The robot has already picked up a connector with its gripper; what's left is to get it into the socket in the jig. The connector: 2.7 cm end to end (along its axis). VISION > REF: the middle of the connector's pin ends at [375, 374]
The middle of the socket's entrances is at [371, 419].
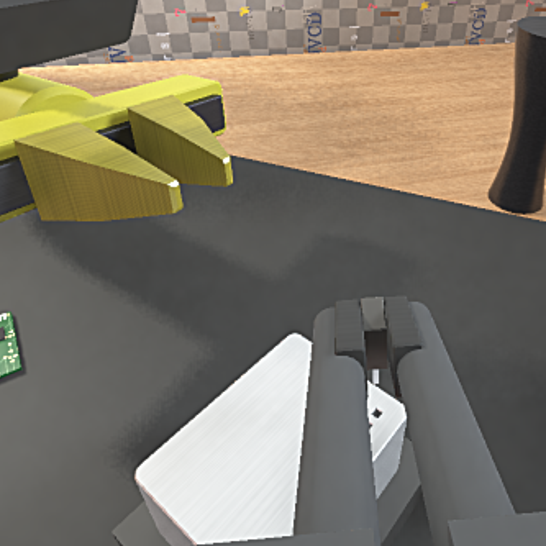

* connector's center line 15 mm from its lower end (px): [374, 341]
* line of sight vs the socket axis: 31 deg
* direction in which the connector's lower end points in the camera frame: [0.03, 0.79, 0.61]
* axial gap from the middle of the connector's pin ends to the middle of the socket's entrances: 14.1 mm
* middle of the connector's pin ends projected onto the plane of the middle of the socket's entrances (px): [372, 402]
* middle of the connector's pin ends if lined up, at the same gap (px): [374, 391]
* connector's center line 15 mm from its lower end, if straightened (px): [378, 340]

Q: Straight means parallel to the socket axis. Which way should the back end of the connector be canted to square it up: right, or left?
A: It should be canted right.

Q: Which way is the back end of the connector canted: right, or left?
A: It's canted left.

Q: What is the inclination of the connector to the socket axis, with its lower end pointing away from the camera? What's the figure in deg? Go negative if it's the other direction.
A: 2

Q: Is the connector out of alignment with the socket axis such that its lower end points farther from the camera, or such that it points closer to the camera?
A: farther

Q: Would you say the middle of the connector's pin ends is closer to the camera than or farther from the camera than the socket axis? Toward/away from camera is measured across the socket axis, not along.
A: farther

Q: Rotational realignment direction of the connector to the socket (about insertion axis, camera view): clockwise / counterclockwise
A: clockwise
